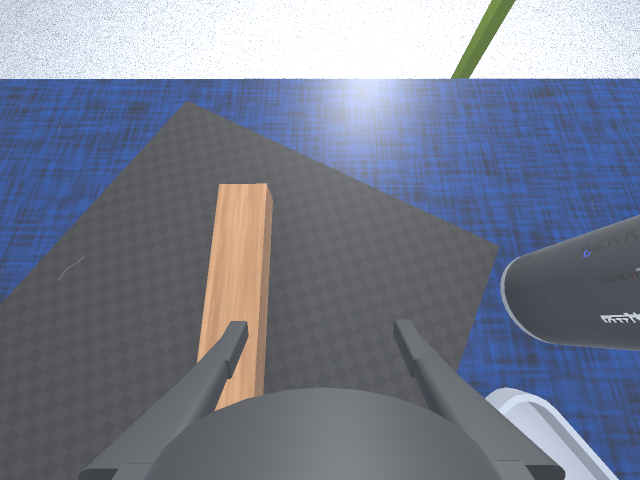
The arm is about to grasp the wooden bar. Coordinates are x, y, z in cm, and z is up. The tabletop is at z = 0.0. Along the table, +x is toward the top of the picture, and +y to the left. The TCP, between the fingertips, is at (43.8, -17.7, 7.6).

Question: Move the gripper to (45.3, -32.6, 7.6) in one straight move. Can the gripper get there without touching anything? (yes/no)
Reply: no
